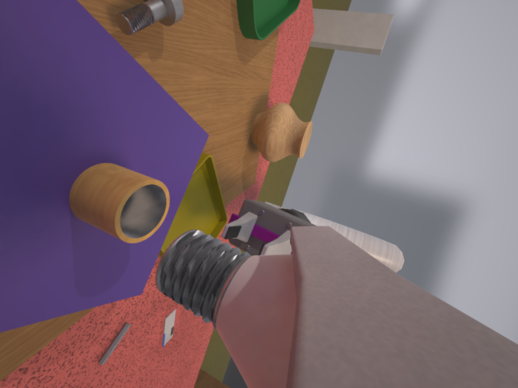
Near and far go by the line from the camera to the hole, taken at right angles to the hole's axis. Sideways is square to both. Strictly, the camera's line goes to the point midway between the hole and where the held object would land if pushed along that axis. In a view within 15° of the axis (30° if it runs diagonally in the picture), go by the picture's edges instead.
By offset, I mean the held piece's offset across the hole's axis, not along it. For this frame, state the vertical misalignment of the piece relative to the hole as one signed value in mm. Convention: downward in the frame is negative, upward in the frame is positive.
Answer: -11.8 mm

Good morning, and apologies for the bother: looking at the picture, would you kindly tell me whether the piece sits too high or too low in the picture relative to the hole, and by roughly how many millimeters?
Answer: Too low, by 11.8 mm

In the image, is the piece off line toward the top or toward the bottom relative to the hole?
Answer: Toward the bottom

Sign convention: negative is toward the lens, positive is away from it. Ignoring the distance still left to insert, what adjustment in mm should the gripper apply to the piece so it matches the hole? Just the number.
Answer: 11.9

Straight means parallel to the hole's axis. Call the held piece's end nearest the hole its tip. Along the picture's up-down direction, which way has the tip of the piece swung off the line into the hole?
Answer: Upward

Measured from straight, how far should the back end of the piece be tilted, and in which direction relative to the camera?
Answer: 4°, away from the camera
